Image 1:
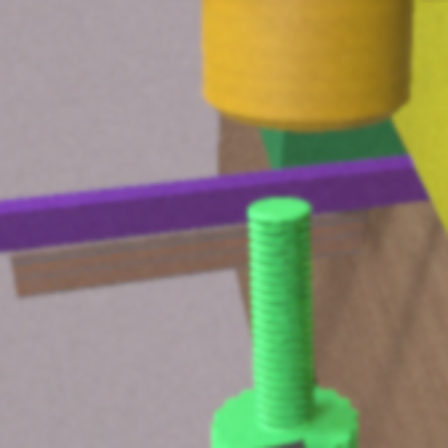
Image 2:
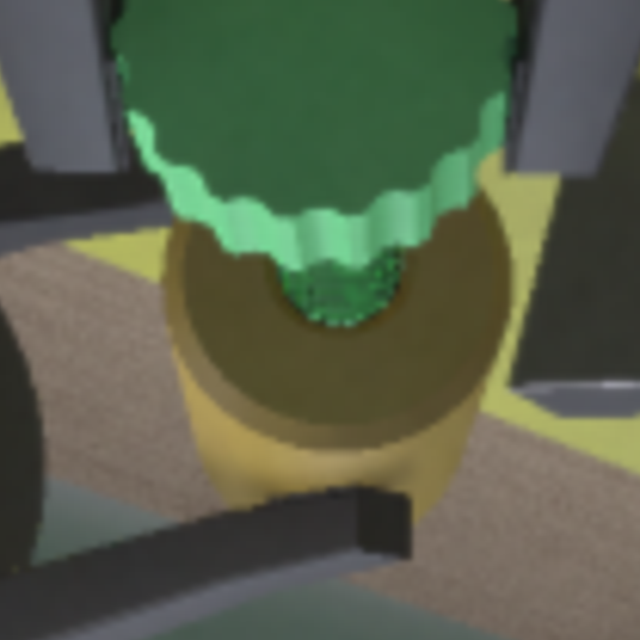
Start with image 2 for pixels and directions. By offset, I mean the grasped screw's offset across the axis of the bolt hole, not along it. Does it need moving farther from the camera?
Yes.
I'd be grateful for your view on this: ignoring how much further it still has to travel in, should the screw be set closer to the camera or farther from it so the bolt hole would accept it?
farther
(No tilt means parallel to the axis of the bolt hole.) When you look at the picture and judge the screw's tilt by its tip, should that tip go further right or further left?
The tip should go further left.
